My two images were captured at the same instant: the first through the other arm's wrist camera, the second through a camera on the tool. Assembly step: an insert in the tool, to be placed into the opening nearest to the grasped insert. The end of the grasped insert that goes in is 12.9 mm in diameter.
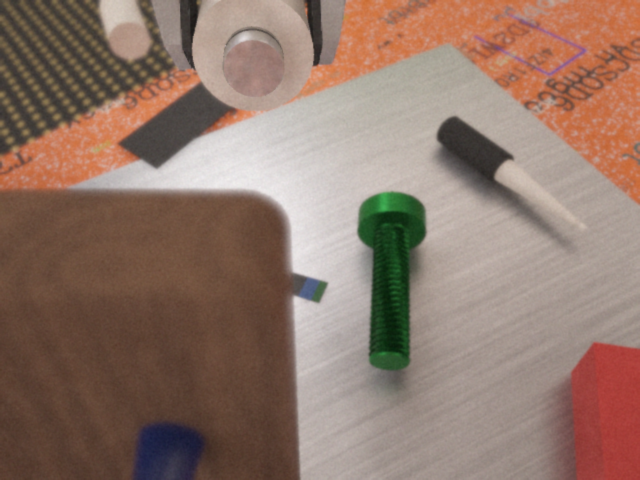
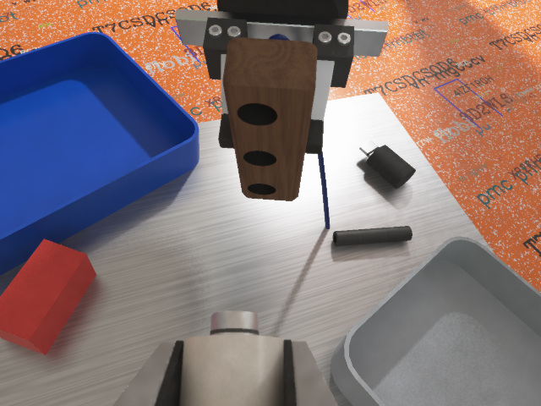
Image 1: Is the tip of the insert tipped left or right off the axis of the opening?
right
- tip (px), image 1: (253, 69)
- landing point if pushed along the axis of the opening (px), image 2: (257, 109)
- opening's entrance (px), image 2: (257, 114)
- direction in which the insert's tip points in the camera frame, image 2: [-0.01, -0.91, 0.41]
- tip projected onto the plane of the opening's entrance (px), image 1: (197, 289)

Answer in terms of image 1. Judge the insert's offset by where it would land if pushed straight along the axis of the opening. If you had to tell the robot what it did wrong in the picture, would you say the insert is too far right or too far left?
I'd say it's too far left.

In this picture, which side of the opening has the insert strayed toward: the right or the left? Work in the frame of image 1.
It has strayed toward the left.
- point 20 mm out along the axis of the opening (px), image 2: (251, 168)
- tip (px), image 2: (235, 314)

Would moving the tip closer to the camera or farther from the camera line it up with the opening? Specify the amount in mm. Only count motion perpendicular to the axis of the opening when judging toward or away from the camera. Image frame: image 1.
3.1 mm farther

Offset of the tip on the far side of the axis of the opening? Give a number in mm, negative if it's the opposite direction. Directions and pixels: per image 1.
-3.1
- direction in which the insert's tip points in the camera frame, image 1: [0.09, 0.67, -0.74]
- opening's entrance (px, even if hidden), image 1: (202, 309)
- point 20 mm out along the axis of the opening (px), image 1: (226, 208)
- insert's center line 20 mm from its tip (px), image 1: (253, 34)
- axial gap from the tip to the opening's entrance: 65.5 mm
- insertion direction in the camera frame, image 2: [0.08, -0.93, 0.35]

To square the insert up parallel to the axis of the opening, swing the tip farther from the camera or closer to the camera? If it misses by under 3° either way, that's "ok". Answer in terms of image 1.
ok
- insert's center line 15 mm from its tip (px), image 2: (233, 374)
